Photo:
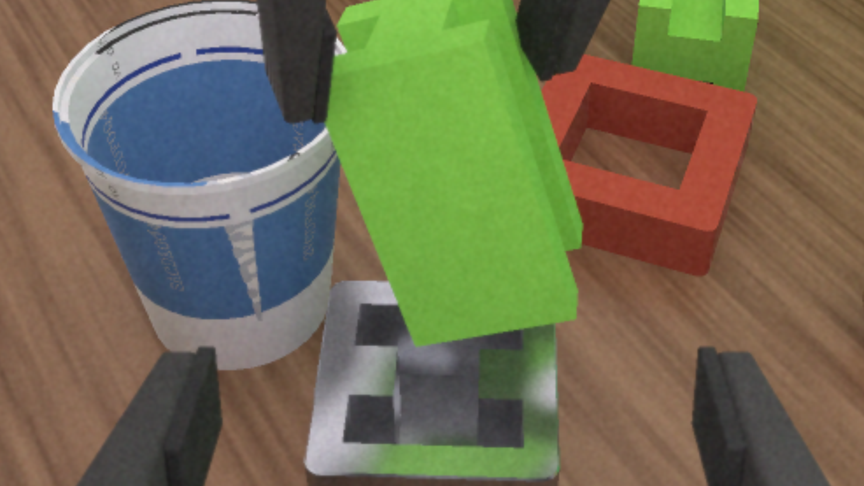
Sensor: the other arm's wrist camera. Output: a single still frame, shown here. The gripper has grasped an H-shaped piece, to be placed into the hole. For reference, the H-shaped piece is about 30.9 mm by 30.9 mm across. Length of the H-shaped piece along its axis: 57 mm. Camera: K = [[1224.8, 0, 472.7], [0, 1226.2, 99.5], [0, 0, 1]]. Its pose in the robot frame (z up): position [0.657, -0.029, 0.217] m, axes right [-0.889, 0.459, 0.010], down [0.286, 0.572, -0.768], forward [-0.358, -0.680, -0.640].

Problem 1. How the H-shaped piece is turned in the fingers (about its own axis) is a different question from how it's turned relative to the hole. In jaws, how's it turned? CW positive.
+32°
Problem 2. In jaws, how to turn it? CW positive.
-32°
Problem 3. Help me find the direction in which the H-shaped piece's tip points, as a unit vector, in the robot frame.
[-0.17, 0.34, -0.93]
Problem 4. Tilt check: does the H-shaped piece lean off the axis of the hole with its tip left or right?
Right
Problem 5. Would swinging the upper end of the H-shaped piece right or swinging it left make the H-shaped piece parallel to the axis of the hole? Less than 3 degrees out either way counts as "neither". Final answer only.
Right
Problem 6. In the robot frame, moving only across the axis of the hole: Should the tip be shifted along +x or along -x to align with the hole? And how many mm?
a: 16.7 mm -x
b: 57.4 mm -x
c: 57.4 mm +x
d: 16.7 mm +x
d
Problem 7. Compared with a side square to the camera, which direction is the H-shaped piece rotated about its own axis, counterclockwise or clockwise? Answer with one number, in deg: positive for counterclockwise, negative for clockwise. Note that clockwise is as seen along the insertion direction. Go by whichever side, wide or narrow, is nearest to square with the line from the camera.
-17
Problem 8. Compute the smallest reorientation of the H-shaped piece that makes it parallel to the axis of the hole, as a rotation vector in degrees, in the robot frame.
[-20, -10, 0]
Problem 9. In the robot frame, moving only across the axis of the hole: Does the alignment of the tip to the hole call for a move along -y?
No
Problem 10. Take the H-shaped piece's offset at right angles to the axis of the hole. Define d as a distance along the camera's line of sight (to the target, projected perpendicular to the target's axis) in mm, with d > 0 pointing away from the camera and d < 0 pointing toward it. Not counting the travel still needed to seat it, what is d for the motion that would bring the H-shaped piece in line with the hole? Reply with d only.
-12.4
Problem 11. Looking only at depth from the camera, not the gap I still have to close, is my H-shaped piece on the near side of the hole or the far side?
It's on the far side.
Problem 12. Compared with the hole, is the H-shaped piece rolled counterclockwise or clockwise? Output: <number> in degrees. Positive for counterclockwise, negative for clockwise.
-4
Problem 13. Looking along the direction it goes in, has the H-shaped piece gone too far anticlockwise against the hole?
No
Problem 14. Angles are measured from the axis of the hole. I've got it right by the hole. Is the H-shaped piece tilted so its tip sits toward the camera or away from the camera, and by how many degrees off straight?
Tip toward the camera, 14°
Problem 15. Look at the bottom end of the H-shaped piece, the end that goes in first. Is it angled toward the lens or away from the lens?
toward
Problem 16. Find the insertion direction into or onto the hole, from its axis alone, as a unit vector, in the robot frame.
[0.00, 0.00, -1.00]
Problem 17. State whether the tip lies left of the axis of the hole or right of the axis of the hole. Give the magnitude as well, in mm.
12.4 mm right
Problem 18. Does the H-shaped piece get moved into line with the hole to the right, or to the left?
left
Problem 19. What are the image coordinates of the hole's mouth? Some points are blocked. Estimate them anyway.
x=437, y=371
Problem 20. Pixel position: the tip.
x=502, y=283
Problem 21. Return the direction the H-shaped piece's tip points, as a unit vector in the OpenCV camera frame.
[0.29, 0.86, 0.42]
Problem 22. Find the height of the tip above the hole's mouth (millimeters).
11.8
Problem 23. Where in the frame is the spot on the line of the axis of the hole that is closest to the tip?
x=436, y=332
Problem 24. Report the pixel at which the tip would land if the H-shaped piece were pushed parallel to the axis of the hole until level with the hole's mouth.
x=501, y=322
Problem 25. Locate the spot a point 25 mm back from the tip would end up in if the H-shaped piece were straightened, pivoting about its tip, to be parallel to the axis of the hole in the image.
x=506, y=189
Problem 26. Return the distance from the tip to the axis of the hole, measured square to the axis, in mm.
17.5
